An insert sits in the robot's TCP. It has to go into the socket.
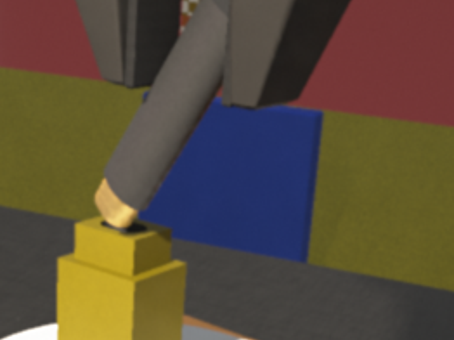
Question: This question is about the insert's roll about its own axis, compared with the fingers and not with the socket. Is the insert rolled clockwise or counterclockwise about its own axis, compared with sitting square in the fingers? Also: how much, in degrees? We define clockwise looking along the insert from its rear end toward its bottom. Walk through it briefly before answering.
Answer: Across its bottom, its midline runs from [102, 194] to [122, 227]
Square in the fingers, that would run from [97, 194] to [127, 226]
So it's rolled about 17° clockwise
Answer: clockwise, 17°

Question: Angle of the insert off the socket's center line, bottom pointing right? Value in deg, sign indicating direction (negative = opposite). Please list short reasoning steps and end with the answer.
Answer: Bottom at [112, 210]
30 mm back along its center line: [199, 62]
If it were straight, that would be at [119, 19]
The difference has a component of 80.5 px right
At about 6.73 px/mm, that's 80.5 / 6.73 = 12.0 mm
Its rear end leans asin(12.0 / 30) = 24° that way, so its bottom points left
Answer: -24

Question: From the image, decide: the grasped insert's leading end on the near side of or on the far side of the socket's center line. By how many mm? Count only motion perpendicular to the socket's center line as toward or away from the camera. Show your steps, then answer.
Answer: Bottom at [112, 210], socket at [123, 225]
Gap along the axis ≈ 4.1 mm
Pushed straight in, it lands at [111, 234]
Its miss has a component of 9.6 px to the near side
Scale that way ≈ 1.75 px/mm
Offset = 9.6 / 1.75 = 5.5 mm
Answer: near side, 5.5 mm

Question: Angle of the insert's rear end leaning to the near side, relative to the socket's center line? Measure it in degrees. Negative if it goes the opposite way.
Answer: +22

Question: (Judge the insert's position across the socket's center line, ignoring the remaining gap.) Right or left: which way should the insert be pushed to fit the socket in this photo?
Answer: It should be pushed to the right.

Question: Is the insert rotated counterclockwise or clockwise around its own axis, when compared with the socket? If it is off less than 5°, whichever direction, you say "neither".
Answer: clockwise

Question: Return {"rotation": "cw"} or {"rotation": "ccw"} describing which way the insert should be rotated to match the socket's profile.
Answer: {"rotation": "ccw"}
